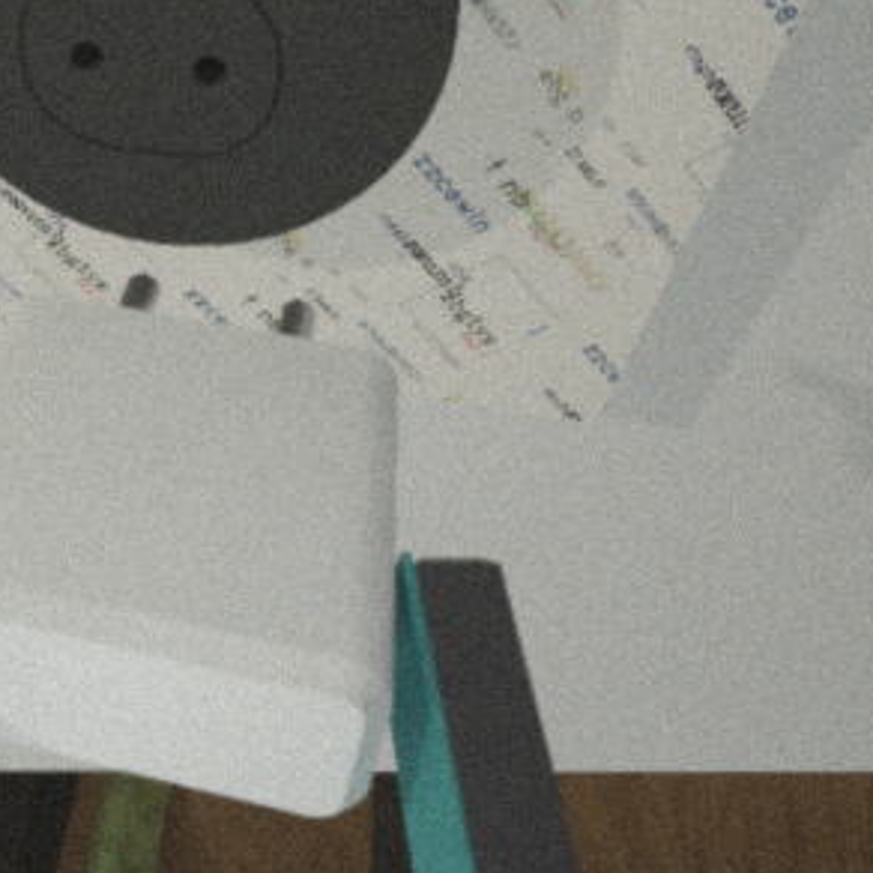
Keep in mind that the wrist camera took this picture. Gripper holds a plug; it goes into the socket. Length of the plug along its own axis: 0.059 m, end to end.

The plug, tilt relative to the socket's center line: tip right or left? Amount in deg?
Right, 4 degrees
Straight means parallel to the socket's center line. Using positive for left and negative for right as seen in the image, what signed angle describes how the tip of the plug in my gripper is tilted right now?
-4°
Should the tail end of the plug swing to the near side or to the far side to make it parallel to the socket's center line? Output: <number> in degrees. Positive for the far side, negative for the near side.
12
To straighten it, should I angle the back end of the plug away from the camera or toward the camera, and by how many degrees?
Away from the camera, 12 degrees
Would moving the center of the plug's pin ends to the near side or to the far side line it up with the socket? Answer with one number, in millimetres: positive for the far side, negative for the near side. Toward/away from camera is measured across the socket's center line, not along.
-0.5
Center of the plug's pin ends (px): (220, 299)
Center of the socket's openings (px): (148, 65)
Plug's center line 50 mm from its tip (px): (126, 611)
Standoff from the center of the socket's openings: 44.2 mm
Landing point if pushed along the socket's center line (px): (263, 101)
